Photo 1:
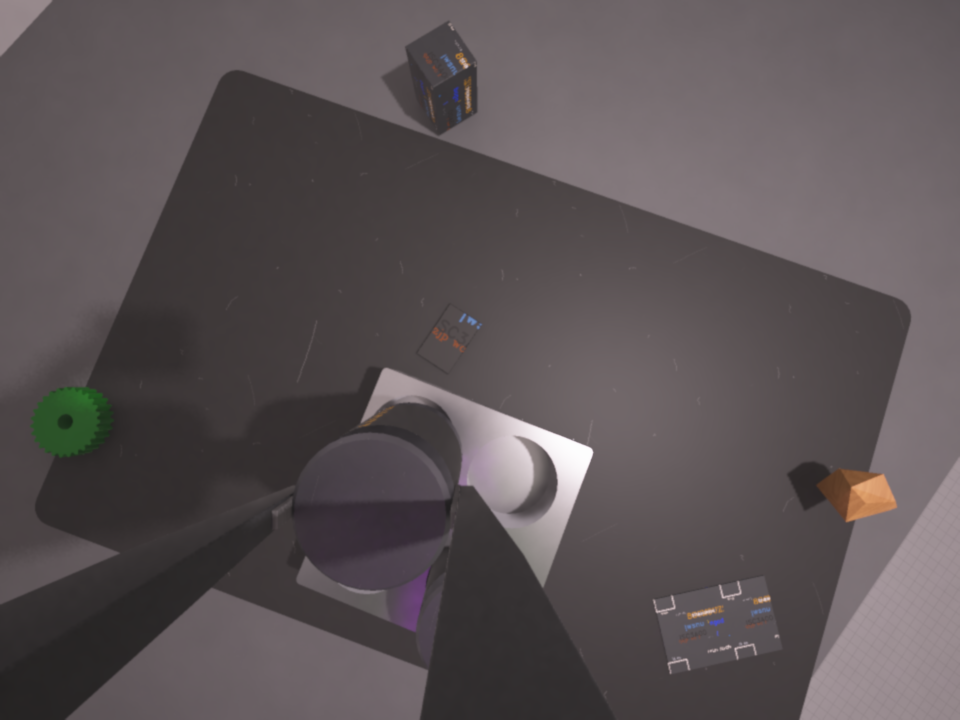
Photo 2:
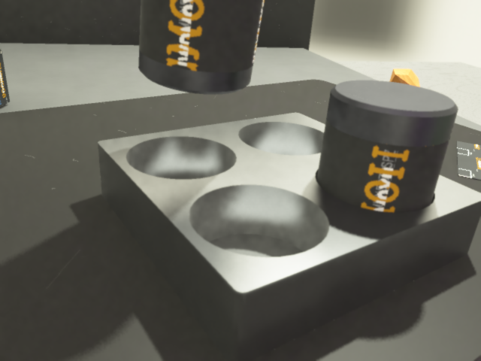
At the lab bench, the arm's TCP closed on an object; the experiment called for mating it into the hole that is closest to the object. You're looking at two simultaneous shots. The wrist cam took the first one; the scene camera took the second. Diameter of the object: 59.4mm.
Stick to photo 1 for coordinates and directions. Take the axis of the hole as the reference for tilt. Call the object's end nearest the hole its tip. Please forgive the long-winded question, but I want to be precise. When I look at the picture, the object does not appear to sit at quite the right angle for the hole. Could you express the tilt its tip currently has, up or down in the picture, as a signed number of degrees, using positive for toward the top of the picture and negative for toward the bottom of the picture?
+7°
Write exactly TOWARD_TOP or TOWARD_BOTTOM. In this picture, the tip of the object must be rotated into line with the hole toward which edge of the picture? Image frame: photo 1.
TOWARD_BOTTOM
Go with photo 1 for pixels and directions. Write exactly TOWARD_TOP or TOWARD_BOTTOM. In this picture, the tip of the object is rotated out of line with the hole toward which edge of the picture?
TOWARD_TOP
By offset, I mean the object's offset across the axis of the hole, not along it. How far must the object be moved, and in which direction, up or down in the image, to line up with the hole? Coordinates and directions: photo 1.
1.4 mm up
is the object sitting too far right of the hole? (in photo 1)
yes
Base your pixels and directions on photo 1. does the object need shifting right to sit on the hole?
no
